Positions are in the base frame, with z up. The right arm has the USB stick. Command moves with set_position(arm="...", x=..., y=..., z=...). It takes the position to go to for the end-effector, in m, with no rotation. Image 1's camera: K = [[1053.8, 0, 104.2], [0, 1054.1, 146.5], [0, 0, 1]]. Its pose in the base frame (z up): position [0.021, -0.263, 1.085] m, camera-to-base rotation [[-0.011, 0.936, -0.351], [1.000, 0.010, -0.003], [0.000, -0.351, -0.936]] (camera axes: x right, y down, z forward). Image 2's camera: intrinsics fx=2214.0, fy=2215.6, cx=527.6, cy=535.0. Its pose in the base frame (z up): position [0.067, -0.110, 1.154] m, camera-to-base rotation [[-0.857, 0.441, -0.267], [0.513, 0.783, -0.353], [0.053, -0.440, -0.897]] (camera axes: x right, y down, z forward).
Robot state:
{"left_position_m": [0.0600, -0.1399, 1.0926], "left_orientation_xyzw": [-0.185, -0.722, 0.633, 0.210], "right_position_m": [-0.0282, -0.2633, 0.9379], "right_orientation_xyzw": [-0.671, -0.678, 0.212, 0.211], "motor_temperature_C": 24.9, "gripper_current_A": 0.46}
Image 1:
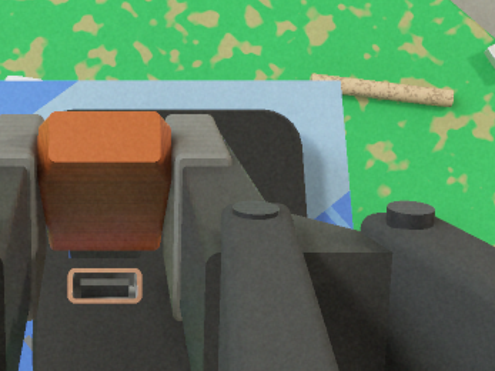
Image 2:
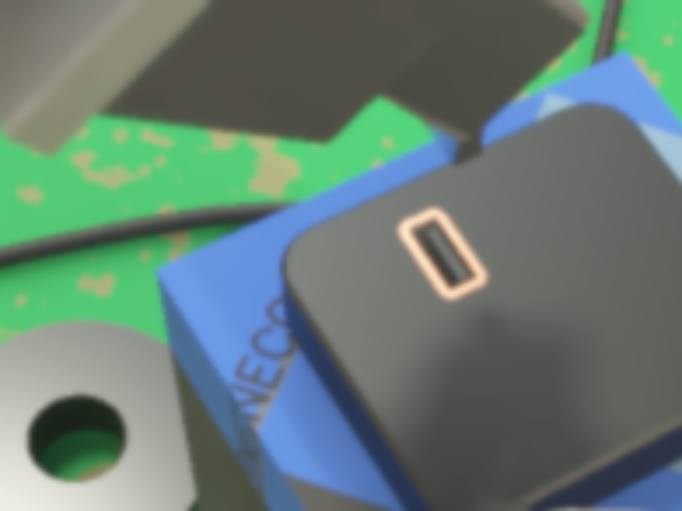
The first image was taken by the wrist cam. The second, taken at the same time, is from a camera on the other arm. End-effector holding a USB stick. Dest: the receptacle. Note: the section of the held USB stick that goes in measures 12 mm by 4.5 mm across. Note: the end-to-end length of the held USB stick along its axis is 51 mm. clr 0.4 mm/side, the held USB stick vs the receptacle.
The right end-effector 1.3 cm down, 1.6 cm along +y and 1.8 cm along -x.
set_position(arm="right", x=-0.0462, y=-0.2473, z=0.9249)
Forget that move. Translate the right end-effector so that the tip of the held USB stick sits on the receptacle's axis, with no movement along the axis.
set_position(arm="right", x=-0.0283, y=-0.2632, z=0.9379)
